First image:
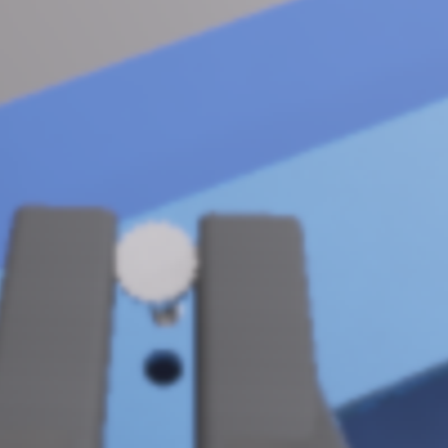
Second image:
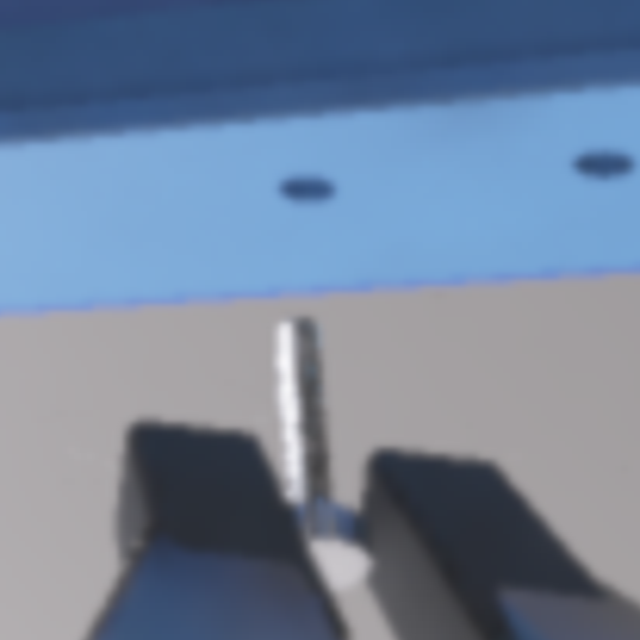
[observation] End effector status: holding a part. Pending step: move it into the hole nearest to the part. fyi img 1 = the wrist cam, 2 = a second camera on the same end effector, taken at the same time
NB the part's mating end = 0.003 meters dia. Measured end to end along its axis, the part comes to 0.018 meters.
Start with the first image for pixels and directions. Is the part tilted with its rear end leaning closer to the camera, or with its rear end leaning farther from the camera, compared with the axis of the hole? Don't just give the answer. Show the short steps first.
Tip at (166, 313)
10 mm back along its center line: (160, 286)
If it were straight, that would be at (169, 268)
The difference has a component of 17.6 px closer to the camera
At about 10.0 px/mm, that's 17.6 / 10.0 = 1.8 mm
Its rear end leans asin(1.8 / 10) = 10° that way, so its tip points farther from the camera
=> Closer

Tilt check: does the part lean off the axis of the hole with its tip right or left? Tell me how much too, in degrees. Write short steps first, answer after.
Tip at (166, 313)
10 mm back along its center line: (160, 286)
If it were straight, that would be at (169, 268)
The difference has a component of 7.3 px left
At about 11.06 px/mm, that's 7.3 / 11.06 = 0.7 mm
Its rear end leans asin(0.7 / 10) = 4° that way, so its tip points right
=> 4 deg right

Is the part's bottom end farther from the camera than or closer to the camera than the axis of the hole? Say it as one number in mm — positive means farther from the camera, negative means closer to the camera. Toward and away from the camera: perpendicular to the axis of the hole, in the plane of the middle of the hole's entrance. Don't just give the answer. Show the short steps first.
The first image: tip at (166, 313), hole at (163, 367)
The second image: tip at (298, 326), hole at (307, 189)
Let g be the gap along the axis, d the offset away from the first image's camera, and s the offset to the right in the first image
s ≈ 0.0 mm
In the first image it looks 5.2 mm out along the axis: 0.38 g + 0.92 d = 5.2
In the second image it looks 9.6 mm out along the axis: 0.9 g + 0.43 d - 0.08 s = 9.6
Solving: g = 9.9 mm, d = 1.6 mm
=> 1.6

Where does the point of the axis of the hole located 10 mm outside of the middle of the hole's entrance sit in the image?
(165, 327)

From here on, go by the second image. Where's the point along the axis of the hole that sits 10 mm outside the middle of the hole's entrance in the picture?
(302, 319)

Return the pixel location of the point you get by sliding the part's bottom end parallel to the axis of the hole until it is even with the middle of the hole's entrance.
(303, 198)

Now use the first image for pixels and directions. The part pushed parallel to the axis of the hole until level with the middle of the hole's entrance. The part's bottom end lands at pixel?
(164, 354)

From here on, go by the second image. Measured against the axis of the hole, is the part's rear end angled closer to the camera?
Yes

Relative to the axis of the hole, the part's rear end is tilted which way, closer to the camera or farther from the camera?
Closer

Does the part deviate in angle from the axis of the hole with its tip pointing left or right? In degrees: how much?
6 deg left

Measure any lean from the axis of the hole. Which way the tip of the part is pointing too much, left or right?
It points too much to the left.
